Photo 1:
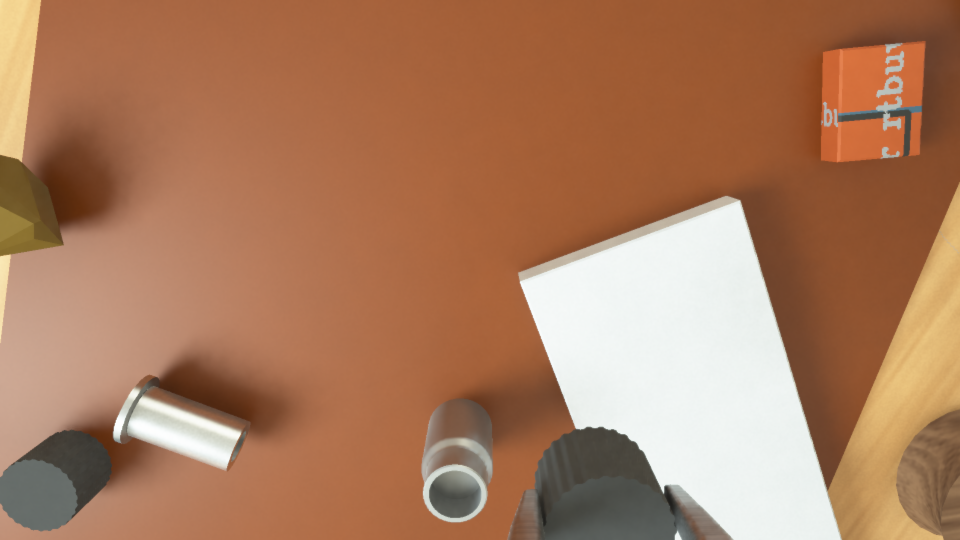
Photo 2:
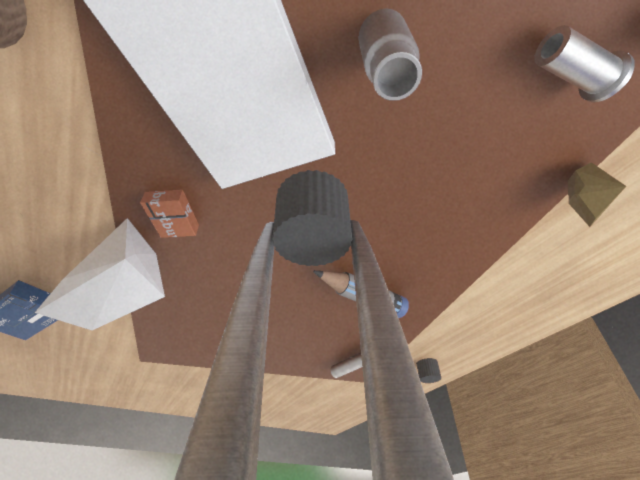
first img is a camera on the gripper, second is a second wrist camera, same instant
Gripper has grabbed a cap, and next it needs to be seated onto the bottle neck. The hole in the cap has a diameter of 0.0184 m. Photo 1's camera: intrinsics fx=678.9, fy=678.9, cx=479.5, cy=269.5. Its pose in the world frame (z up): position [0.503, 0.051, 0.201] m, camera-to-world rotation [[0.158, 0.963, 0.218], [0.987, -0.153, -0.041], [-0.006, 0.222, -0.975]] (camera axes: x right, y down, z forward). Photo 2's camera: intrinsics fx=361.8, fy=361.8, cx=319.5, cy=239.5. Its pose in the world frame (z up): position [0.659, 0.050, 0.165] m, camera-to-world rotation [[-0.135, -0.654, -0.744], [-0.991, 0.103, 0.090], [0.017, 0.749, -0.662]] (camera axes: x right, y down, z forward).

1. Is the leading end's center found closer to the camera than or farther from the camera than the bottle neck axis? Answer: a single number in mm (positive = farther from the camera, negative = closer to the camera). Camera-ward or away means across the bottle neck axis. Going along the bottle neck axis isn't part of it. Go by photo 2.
17.6
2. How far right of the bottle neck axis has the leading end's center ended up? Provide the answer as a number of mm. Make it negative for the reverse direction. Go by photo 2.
-34.6
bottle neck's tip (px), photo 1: (455, 494)
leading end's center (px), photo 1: (592, 480)
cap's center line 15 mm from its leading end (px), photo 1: (605, 522)
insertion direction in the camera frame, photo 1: [0.01, -0.22, 0.98]
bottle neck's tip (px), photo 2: (397, 78)
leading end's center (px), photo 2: (312, 198)
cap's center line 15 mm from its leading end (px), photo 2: (312, 231)
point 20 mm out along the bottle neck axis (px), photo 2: (407, 106)
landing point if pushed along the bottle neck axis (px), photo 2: (311, 138)
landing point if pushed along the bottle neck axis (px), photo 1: (570, 407)
